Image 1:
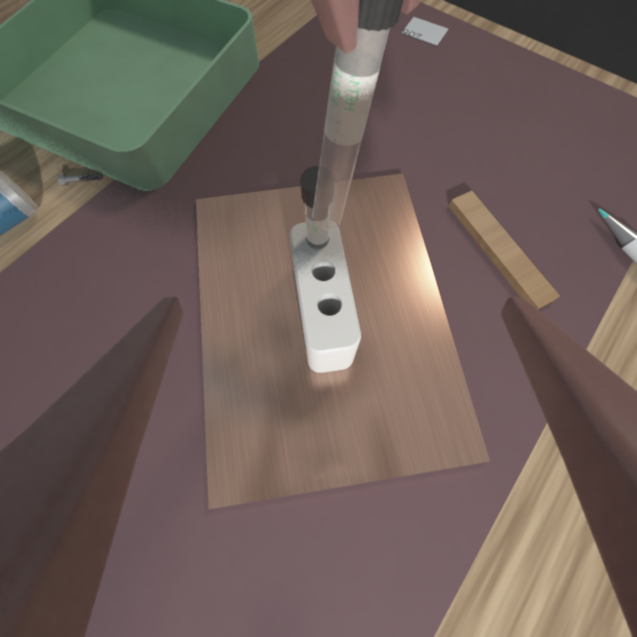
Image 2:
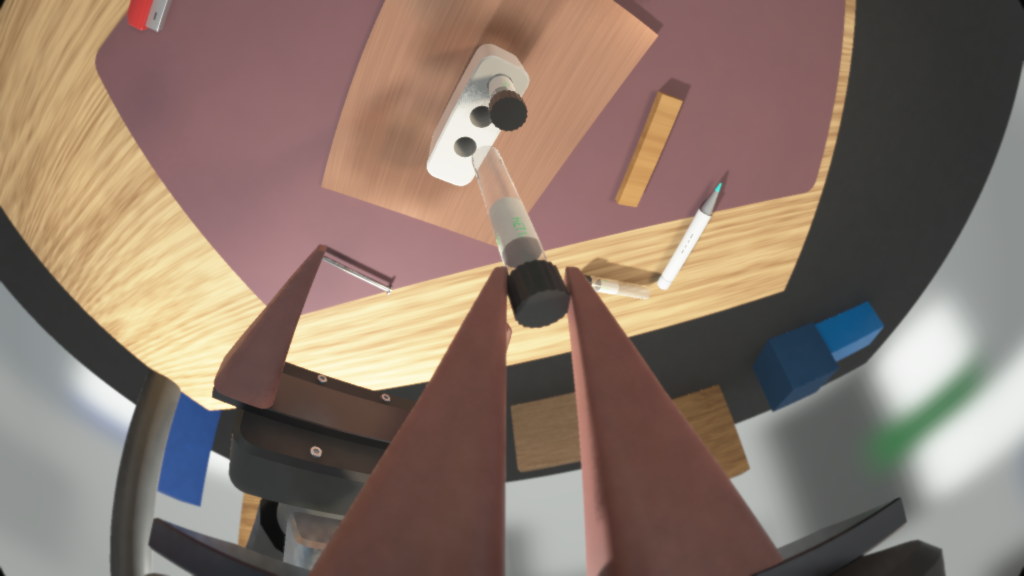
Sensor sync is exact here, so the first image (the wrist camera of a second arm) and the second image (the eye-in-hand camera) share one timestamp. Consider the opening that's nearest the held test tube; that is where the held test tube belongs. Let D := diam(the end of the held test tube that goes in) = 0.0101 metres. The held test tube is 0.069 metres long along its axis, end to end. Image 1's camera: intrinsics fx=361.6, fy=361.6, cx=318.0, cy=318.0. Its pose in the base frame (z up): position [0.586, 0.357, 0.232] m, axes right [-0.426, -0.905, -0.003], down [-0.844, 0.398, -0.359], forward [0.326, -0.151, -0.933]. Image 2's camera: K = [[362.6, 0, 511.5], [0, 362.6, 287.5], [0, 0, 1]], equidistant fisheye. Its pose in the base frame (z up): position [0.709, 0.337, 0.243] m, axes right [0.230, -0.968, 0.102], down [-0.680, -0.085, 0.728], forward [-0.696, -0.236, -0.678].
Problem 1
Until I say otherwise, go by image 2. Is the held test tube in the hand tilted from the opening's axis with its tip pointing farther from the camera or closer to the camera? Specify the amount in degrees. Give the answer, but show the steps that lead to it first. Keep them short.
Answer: Tip at (485, 157)
50 mm back along its center line: (520, 249)
If it were straight, that would be at (494, 249)
The difference has a component of 3.7 px farther from the camera
At about 3.11 px/mm, that's 3.7 / 3.11 = 1.2 mm
Its back end leans asin(1.2 / 50) = 1° that way, so its tip points closer to the camera
Final answer: 1° closer
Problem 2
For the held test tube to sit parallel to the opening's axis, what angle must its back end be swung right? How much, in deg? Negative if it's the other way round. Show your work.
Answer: Tip at (485, 157)
50 mm back along its center line: (520, 249)
If it were straight, that would be at (494, 249)
The difference has a component of 26.8 px right
At about 4.14 px/mm, that's 26.8 / 4.14 = 6.5 mm
Its back end leans asin(6.5 / 50) = 7° that way, so its tip points left
Final answer: -7
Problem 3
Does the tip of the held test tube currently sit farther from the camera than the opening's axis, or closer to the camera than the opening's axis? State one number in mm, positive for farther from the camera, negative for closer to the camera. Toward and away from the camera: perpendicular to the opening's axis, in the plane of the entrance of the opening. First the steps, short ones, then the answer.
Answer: Image 2: tip at (485, 157), opening at (481, 116)
Image 1: tip at (326, 219), opening at (323, 270)
Let g be the gap along the axis, d the offset away from image 2's camera, and s the offset to the right in image 2
s ≈ -0.2 mm
In image 2 it looks 14.3 mm out along the axis: 0.34 g + 0.94 d = 14.3
In image 1 it looks 17.6 mm out along the axis: 0.48 g - 0.65 d + 0.59 s = 17.6
Solving: g = 38.6 mm, d = 1.2 mm
Final answer: 1.2
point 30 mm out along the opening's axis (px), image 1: (324, 231)
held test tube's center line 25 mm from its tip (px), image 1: (338, 160)
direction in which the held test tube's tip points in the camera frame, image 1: [-0.11, 0.42, 0.90]
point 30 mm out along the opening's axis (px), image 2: (484, 143)
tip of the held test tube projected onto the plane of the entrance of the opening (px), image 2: (481, 119)
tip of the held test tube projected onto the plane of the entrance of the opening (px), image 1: (324, 272)
